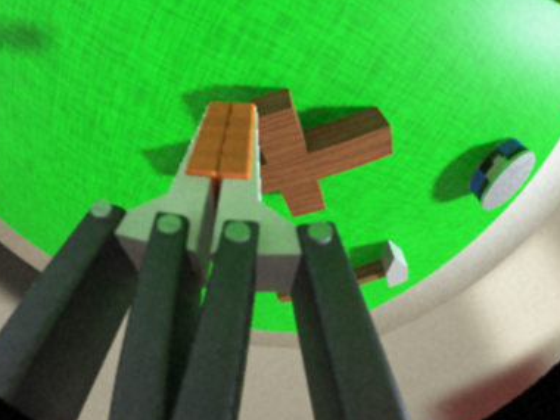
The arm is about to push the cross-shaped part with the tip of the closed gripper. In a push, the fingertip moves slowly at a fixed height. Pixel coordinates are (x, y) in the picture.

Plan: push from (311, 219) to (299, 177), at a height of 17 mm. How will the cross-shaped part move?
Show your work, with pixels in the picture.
In the picture, it goes mostly up.
The center of mass is at (291, 160).
The push's line passes through the center of mass.
Pushing up, through the center of mass, slides it with almost no turn.
Answer: It slides along with almost no turn.
